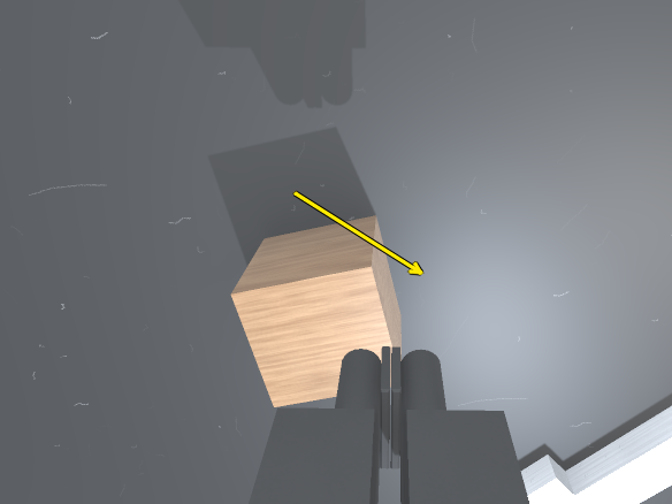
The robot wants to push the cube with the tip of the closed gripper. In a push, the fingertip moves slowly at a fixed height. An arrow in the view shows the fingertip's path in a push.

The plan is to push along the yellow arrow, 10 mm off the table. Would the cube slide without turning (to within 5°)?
No.
